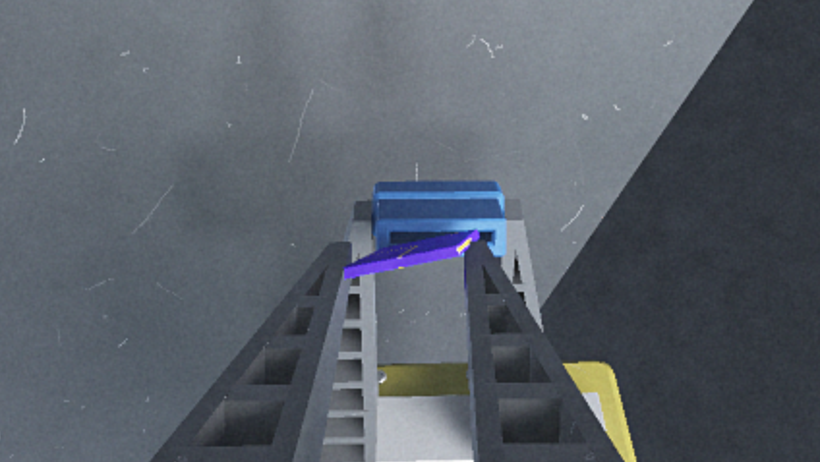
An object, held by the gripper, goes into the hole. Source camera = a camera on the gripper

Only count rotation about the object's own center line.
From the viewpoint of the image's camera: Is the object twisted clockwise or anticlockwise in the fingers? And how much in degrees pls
12° anticlockwise
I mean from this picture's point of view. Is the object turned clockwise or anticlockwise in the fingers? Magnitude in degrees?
12° anticlockwise
